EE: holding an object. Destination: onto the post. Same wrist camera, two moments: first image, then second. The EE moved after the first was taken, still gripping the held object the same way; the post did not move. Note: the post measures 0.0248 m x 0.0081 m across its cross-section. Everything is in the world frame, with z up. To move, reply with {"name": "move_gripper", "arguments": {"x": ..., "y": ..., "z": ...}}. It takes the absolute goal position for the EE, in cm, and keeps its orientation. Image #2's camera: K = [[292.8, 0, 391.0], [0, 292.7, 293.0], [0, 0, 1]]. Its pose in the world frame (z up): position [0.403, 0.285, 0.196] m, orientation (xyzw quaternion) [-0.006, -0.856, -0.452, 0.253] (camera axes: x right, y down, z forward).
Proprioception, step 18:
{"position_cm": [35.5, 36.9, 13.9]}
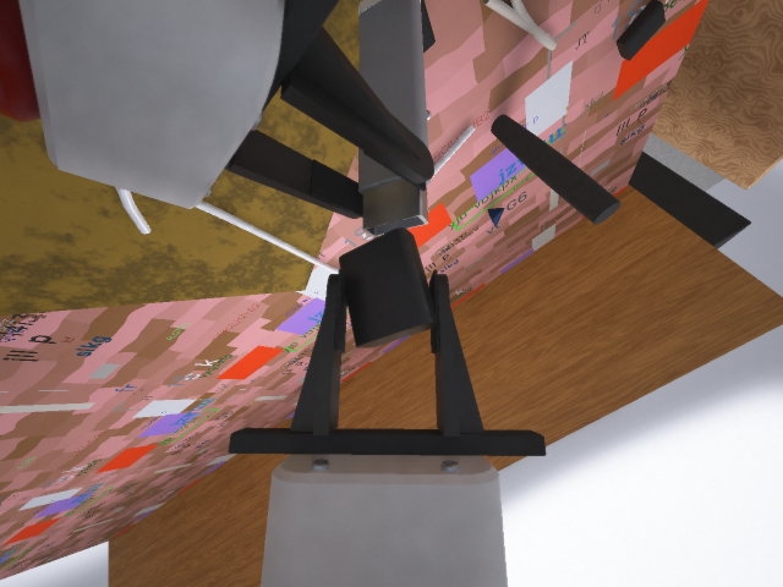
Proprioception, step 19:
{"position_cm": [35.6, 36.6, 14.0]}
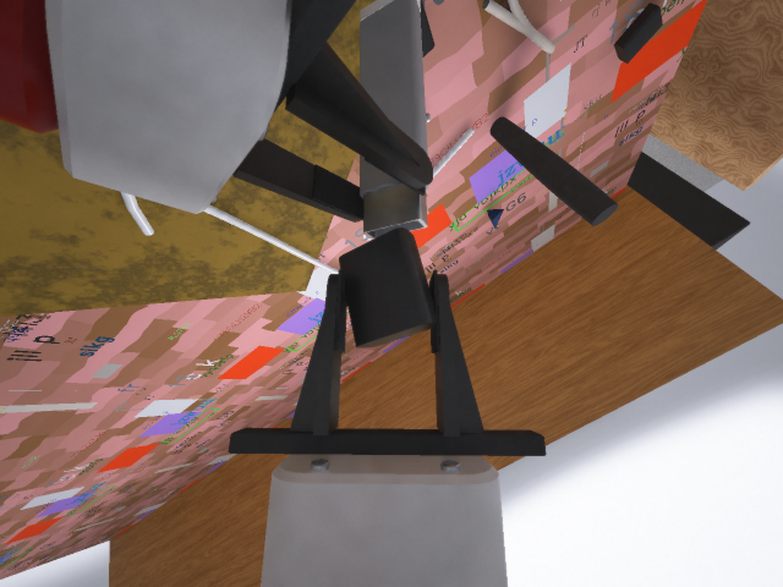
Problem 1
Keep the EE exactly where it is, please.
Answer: {"name": "move_gripper", "arguments": {"x": 35.6, "y": 36.6, "z": 14.0}}
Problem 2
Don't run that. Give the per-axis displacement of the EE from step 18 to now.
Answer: [0.1, -0.3, 0.1]
